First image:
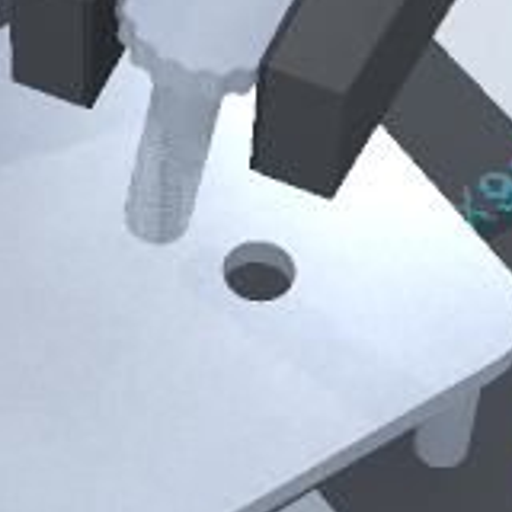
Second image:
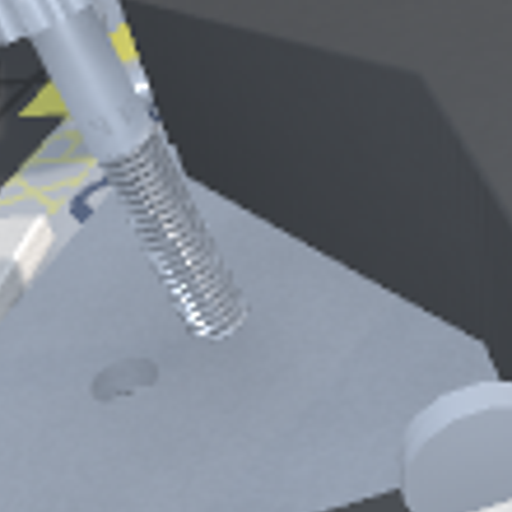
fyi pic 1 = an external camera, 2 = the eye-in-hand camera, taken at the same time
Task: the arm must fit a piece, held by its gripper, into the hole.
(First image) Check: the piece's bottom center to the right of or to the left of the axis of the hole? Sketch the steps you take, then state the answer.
Bottom at x=156, y=216, hole at x=259, y=271
Gap along the axis ≈ 2.9 mm
Pushed straight in, it lands at x=155, y=235
Its miss has a component of 105.5 px left
Scale that way ≈ 11.27 px/mm
Offset = 105.5 / 11.27 = 9.4 mm
=> left
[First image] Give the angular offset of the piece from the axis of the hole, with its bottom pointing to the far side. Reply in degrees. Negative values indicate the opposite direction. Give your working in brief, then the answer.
If it were straight, the piece would be seen about 35° from end-on
It's seen about 28° from end-on
Its upper end leans 35 - 28 = 7° to the near side, so its bottom points to the far side
=> +7
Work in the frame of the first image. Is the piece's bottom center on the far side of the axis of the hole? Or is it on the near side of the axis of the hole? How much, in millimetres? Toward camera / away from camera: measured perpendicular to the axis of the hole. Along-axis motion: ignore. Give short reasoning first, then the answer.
The first image: bottom at x=156, y=216, hole at x=259, y=271
The second image: bottom at x=219, y=322, hole at x=124, y=380
Let g be the gap along the axis, d the offset away from the first image's camera, and s the offset to the right in the first image
s ≈ -9.4 mm
In the first image it looks 3.9 mm out along the axis: 0.55 g + 0.83 d + 0.03 s = 3.9
In the second image it looks 1.6 mm out along the axis: 0.82 g - 0.57 d - 0.1 s = 1.6
Solving: g = 2.9 mm, d = 3.1 mm
=> 3.1 mm to the far side
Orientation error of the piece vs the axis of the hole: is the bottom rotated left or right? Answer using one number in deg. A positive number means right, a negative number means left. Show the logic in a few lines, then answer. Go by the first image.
Bottom at x=156, y=216
30 mm back along its center line: x=199, y=44
If it were straight, that would be at x=166, y=6
The difference has a component of 36.4 px right
At about 12.48 px/mm, that's 36.4 / 12.48 = 2.9 mm
Its upper end leans asin(2.9 / 30) = 6° that way, so its bottom points left
=> -6
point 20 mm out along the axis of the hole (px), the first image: x=271, y=138
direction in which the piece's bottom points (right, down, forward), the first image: [-0.05, 0.45, 0.89]
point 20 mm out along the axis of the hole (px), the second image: x=52, y=201
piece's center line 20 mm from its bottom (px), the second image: x=122, y=139
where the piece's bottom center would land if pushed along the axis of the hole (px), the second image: x=228, y=347
